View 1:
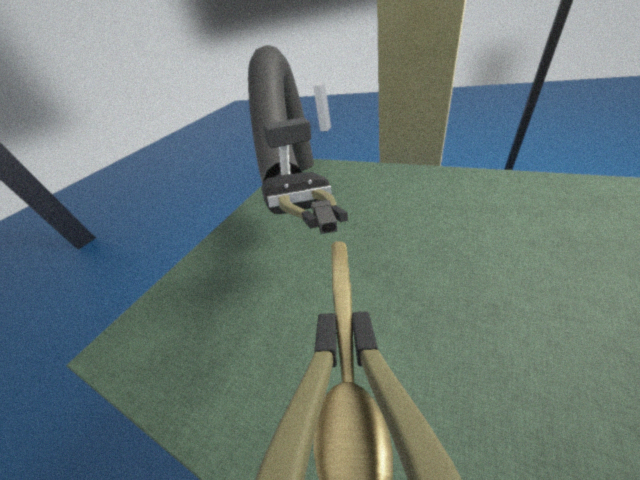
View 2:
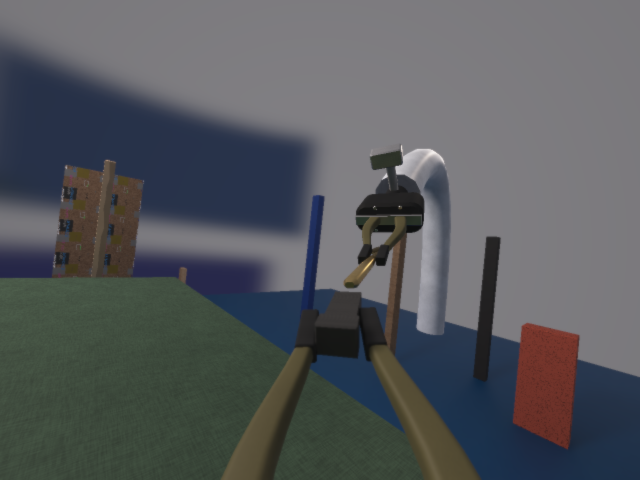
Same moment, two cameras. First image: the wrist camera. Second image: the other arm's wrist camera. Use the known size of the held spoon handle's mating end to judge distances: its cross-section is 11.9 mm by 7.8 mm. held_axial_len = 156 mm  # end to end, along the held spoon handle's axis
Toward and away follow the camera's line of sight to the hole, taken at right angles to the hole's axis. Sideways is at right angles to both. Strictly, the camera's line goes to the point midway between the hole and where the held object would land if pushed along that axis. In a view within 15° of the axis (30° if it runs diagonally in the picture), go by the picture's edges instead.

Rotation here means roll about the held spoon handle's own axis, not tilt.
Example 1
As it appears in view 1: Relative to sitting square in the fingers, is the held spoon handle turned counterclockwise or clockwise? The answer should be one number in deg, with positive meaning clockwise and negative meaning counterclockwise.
9
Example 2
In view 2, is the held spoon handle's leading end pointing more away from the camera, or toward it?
toward
